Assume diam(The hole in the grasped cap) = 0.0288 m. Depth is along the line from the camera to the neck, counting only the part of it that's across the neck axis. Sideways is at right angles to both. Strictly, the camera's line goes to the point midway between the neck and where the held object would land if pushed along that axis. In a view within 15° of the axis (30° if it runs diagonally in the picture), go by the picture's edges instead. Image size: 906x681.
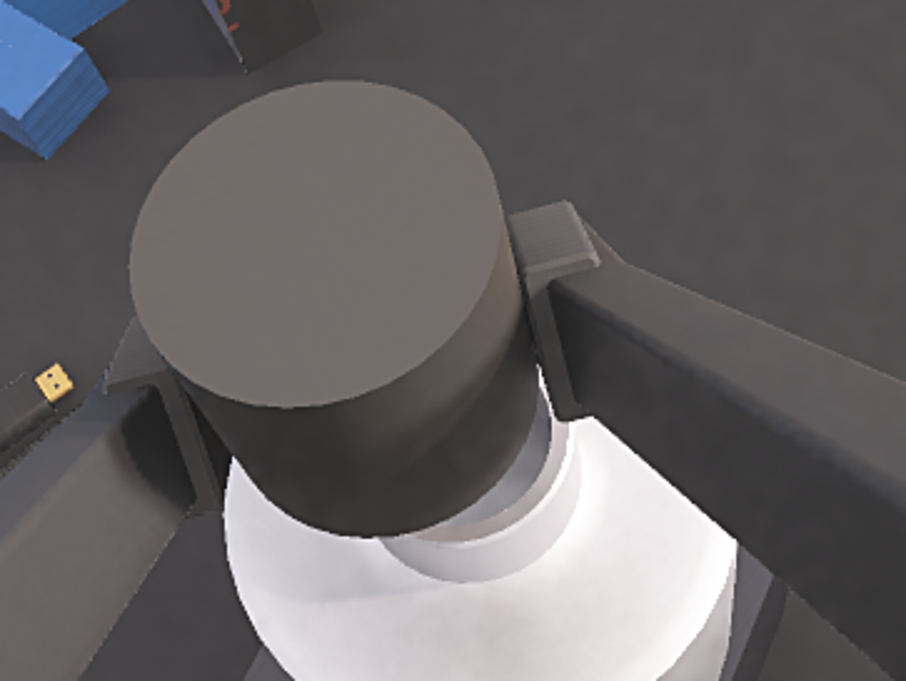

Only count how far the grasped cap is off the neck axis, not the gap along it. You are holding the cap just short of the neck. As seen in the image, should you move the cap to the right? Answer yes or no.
Yes
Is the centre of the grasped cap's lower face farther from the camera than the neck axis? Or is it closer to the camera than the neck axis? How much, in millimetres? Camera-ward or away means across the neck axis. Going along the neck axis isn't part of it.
2 mm closer
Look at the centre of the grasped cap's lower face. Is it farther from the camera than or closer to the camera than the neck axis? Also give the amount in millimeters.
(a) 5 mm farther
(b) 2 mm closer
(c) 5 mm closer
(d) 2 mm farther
b
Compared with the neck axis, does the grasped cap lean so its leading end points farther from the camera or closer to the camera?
closer
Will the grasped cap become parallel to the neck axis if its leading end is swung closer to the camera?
no
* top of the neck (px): [453, 432]
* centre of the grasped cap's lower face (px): [381, 390]
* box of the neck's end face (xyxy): [341, 329, 568, 542]
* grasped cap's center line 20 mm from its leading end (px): [339, 296]
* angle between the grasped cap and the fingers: 50°
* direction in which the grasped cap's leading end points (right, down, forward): [0.21, 0.47, 0.86]
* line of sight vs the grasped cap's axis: 28°
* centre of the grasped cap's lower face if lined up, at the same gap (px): [423, 356]
